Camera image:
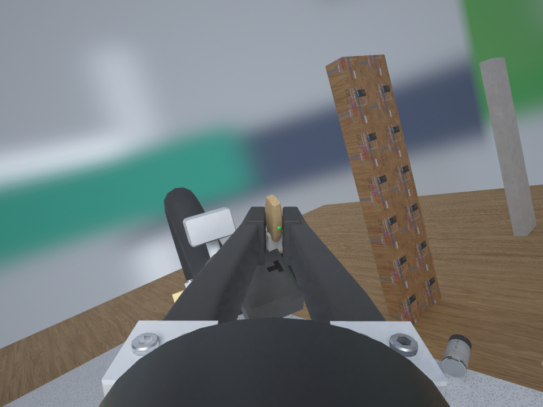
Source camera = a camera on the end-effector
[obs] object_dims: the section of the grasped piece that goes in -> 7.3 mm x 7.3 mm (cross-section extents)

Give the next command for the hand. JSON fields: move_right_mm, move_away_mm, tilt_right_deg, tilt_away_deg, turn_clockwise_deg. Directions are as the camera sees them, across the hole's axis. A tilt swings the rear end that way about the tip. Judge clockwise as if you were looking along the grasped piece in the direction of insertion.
{"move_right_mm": 0.1, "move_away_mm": 0.0, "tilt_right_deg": 1, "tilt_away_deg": 0, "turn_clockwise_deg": 3}

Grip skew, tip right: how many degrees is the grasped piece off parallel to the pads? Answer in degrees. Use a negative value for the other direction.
1
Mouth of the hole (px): (274, 267)
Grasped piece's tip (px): (274, 247)
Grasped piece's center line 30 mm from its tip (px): (273, 204)
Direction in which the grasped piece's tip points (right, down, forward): [0.02, 0.72, 0.69]
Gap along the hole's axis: 17.1 mm
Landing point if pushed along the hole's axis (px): (274, 267)
